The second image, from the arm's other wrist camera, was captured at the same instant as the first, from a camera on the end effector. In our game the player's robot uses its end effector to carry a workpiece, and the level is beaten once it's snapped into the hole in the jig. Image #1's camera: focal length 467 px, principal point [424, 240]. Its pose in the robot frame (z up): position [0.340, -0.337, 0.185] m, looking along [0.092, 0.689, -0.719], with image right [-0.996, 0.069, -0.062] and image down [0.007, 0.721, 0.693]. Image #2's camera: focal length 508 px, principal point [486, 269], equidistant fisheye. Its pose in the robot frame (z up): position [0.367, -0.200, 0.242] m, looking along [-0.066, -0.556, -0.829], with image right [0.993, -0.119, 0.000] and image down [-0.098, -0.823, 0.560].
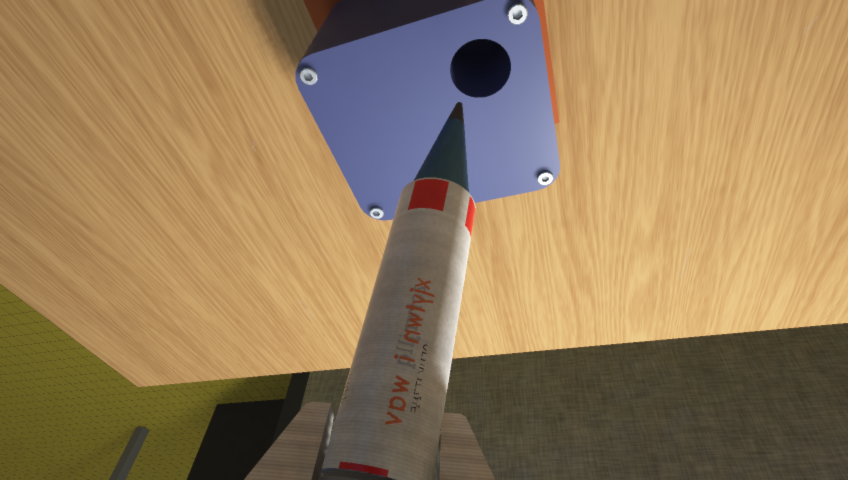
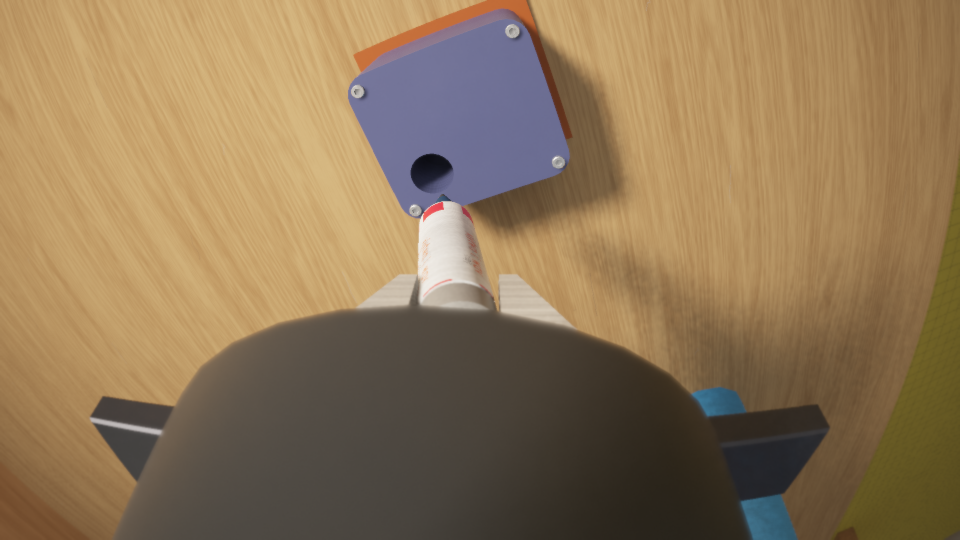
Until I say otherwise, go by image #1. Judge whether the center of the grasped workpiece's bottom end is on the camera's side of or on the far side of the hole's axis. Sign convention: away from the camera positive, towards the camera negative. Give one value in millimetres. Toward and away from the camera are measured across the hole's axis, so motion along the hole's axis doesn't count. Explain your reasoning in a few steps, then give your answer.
Image #1: leading end at [459, 104], hole at [480, 69]
Image #2: leading end at [442, 196], hole at [432, 173]
Let g be the gap along the axis, d the offset away from image #1's camera, and s the offset to the right in image #1
s ≈ -5.9 mm
In image #1 it looks 8.0 mm out along the axis: 0.41 g + 0.91 d + 0.05 s = 8.0
In image #2 it looks 7.1 mm out along the axis: 0.41 g - 0.84 d + 0.36 s = 7.1
Solving: g = 21.4 mm, d = -0.5 mm
Final answer: -0.5

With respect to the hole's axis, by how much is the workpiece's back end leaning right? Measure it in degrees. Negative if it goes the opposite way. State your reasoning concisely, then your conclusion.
Leading end at [459, 104]
50 mm back along its center line: [424, 263]
If it were straight, that would be at [457, 237]
The difference has a component of 35.9 px left
At about 5.28 px/mm, that's 35.9 / 5.28 = 6.8 mm
Its back end leans asin(6.8 / 50) = 8° that way, so its leading end points right
Final answer: -8

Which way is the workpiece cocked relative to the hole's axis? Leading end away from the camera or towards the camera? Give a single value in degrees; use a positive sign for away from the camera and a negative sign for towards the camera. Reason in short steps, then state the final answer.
Leading end at [459, 104]
50 mm back along its center line: [424, 263]
If it were straight, that would be at [457, 237]
The difference has a component of 28.6 px away from the camera
At about 3.75 px/mm, that's 28.6 / 3.75 = 7.6 mm
Its back end leans asin(7.6 / 50) = 9° that way, so its leading end points towards the camera
Final answer: -9
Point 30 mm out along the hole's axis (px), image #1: [483, 122]
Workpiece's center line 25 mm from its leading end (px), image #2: [445, 217]
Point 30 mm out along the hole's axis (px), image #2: [424, 207]
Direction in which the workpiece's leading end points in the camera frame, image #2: [-0.11, -0.41, 0.91]
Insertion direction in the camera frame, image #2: [0.00, -0.56, 0.83]
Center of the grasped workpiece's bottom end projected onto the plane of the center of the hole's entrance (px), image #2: [446, 173]
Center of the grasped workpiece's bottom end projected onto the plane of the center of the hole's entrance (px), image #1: [459, 68]
